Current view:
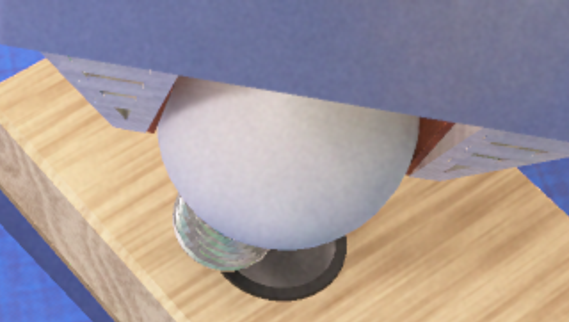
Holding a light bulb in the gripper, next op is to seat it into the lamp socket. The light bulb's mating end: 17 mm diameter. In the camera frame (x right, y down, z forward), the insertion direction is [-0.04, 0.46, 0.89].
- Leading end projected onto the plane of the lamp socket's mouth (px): (219, 240)
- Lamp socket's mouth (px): (278, 239)
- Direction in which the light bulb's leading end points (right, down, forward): [-0.15, 0.23, 0.96]
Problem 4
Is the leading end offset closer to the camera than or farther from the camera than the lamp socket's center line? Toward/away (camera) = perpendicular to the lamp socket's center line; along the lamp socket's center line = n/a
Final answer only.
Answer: Closer
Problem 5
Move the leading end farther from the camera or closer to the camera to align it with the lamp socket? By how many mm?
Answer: Farther, 2.6 mm
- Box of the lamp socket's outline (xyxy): [221, 192, 335, 287]
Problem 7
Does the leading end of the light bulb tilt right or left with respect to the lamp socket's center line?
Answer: Left
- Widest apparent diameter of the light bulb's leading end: 97 px
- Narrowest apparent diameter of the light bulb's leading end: 89 px
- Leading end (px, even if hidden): (222, 223)
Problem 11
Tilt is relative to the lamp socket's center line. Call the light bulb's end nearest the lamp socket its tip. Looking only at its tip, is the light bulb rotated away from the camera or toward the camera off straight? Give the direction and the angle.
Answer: Away from the camera, 12°
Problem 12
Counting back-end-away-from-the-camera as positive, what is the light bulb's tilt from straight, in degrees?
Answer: -12 degrees
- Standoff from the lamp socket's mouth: 4.6 mm
